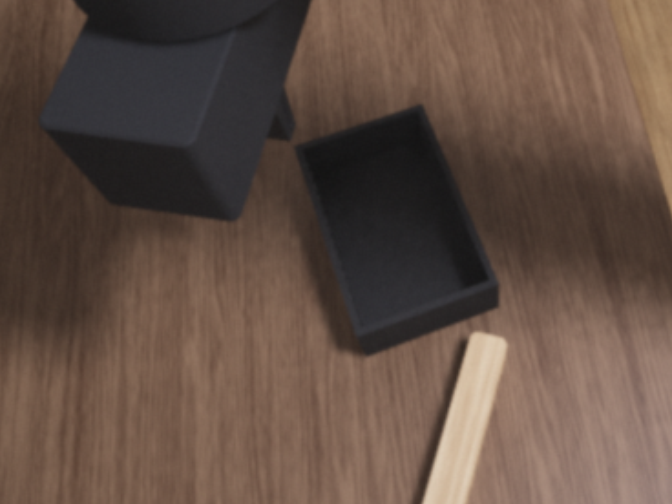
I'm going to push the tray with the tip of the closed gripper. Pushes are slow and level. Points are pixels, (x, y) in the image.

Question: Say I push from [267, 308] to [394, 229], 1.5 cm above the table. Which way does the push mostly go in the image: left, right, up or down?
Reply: right

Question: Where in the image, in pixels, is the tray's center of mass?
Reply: [396, 229]

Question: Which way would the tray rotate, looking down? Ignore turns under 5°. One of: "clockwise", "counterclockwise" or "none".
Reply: none
